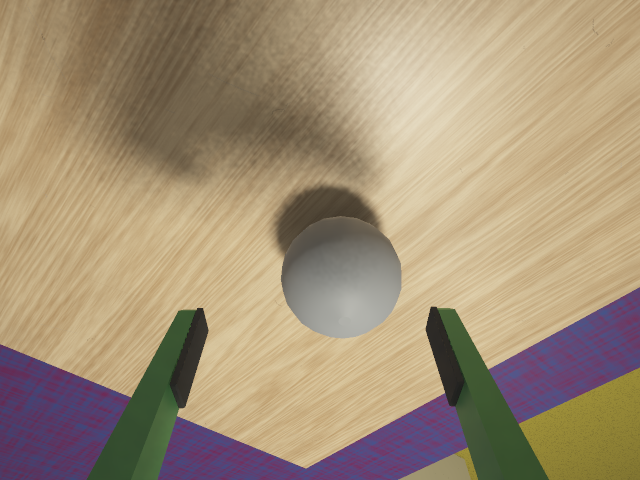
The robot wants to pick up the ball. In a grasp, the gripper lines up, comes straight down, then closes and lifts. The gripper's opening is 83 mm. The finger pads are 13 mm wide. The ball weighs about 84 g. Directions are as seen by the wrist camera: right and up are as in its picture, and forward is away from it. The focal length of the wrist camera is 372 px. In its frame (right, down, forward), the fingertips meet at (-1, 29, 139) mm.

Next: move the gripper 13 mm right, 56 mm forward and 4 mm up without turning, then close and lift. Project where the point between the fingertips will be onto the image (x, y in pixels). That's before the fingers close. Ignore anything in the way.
(343, 288)

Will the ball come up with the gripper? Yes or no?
Yes

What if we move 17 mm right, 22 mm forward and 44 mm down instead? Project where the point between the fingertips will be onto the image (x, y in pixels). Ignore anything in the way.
(357, 408)

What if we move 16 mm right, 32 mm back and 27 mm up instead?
(373, 249)

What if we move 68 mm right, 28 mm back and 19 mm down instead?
(541, 400)

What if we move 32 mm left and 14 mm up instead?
(231, 281)

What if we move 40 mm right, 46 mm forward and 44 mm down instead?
(399, 386)

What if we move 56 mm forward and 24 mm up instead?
(318, 249)

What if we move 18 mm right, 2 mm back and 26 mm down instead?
(367, 390)
